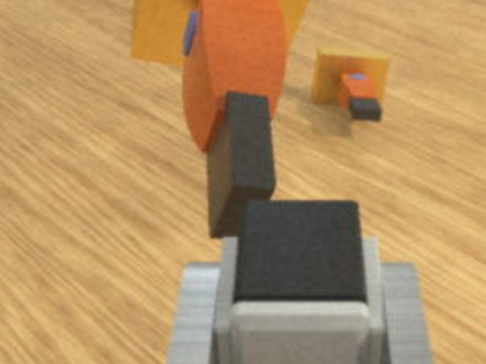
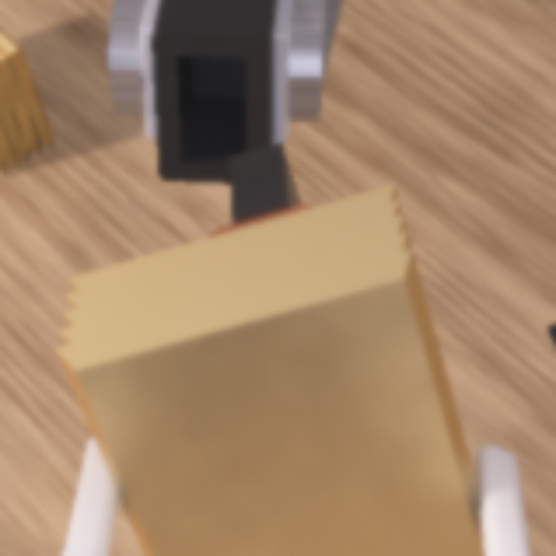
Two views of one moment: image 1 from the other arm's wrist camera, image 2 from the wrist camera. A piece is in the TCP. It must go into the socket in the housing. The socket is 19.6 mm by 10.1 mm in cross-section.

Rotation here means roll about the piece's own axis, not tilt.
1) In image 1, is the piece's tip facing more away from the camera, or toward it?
toward
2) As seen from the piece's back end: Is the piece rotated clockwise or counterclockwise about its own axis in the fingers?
counterclockwise
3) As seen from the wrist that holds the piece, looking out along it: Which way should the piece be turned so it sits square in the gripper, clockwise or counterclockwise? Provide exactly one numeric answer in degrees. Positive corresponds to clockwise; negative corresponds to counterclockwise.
+18
